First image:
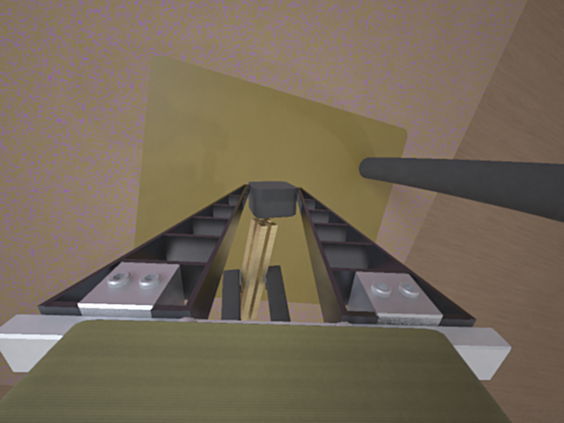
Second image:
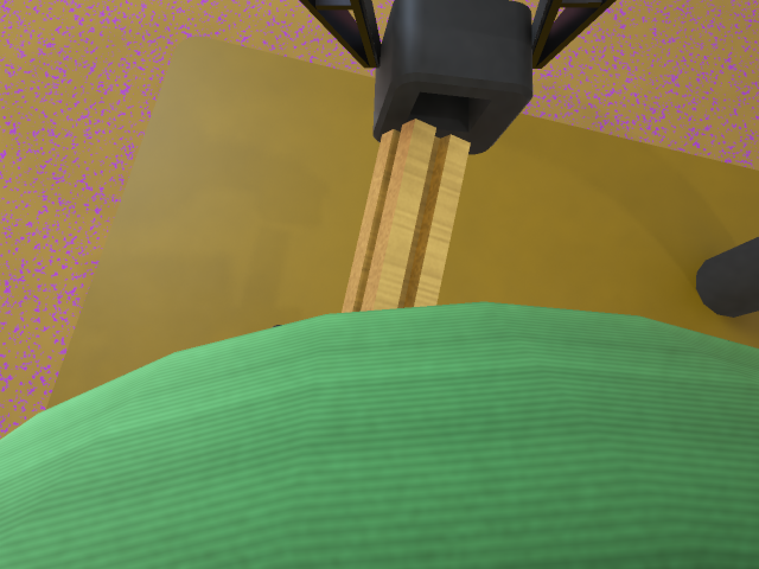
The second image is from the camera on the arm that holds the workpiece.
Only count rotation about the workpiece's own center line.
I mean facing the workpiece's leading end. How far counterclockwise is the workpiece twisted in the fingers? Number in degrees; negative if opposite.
26
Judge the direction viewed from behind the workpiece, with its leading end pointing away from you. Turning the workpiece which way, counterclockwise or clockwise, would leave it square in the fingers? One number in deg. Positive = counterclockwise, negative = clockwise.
26
